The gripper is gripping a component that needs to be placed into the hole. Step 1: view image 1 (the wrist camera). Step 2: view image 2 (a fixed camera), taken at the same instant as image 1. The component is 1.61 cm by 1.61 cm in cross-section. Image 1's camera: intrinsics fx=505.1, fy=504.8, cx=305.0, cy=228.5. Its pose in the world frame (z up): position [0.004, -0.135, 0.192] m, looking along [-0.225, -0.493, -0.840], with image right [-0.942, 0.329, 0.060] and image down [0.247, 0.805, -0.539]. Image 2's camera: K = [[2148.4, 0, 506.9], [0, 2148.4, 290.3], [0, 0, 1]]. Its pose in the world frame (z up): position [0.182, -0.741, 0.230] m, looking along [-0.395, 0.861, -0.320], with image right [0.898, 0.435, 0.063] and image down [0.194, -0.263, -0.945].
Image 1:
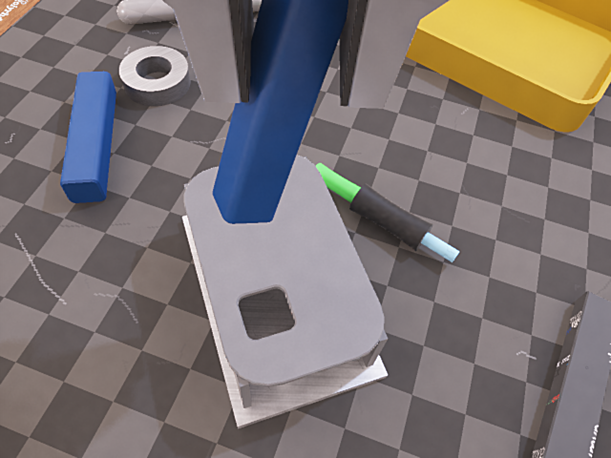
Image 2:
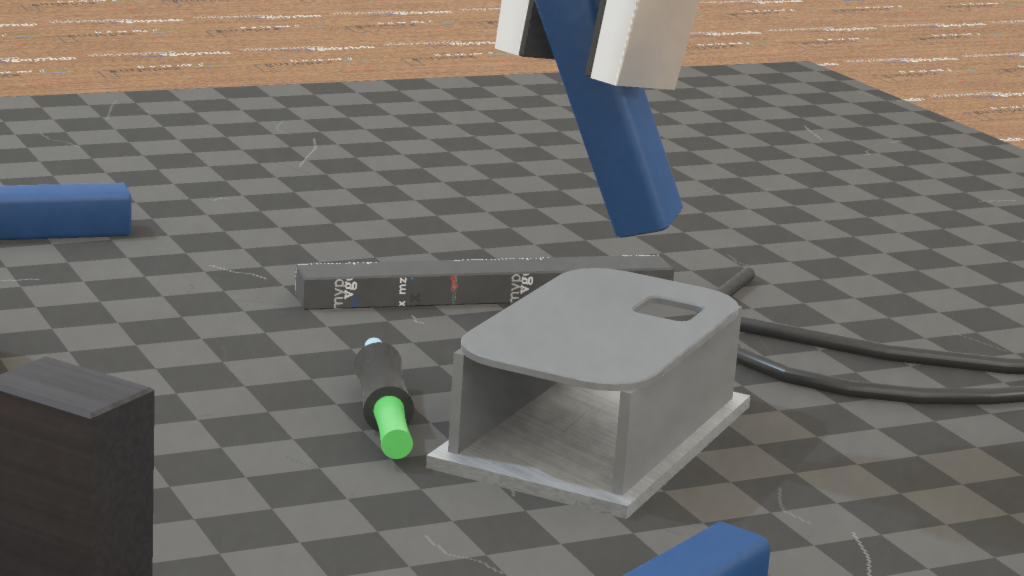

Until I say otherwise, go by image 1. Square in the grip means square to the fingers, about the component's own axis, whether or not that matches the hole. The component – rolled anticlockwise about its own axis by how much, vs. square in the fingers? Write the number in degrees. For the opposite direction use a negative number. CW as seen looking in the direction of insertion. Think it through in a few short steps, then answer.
Across its lower end, its midline runs from (219, 208) to (263, 206)
Square in the fingers, that would run from (218, 201) to (264, 213)
So it's rolled about 24° anticlockwise
So: 24

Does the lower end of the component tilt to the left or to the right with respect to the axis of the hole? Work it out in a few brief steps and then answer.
Lower end at (242, 207)
50 mm back along its center line: (290, 52)
If it were straight, that would be at (231, 77)
The difference has a component of 61.1 px to the right
At about 4.3 px/mm, that's 61.1 / 4.3 = 14.2 mm
Its upper end leans asin(14.2 / 50) = 16° that way, so its lower end points to the left
So: left

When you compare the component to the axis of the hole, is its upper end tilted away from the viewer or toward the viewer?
away

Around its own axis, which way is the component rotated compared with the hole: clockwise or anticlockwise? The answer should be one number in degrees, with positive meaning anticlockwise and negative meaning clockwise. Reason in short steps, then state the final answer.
Across its lower end, its midline runs from (219, 208) to (263, 206)
Matched to the hole, that would run from (219, 207) to (263, 207)
So it's rolled about 2° anticlockwise
So: 2

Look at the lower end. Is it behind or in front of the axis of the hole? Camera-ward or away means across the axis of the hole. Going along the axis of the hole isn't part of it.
behind

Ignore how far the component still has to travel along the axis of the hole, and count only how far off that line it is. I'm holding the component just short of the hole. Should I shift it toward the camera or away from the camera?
I should shift it toward the camera.
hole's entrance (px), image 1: (266, 311)
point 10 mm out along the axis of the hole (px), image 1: (266, 299)
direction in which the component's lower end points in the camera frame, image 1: [-0.31, 0.73, 0.61]
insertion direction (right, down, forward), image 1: [-0.06, 0.54, 0.84]
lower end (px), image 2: (650, 223)
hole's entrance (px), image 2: (668, 308)
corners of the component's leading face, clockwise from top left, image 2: (635, 216), (683, 208), (665, 230), (617, 238)
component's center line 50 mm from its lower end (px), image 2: (592, 51)
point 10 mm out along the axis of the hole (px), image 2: (671, 274)
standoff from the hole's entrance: 30.6 mm
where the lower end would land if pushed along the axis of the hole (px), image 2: (640, 330)
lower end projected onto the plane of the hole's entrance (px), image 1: (245, 256)

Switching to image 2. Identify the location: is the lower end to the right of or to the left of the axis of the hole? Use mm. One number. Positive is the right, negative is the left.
-7.0

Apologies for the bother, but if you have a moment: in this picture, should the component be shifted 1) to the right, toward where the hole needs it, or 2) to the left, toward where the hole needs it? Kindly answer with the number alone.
1
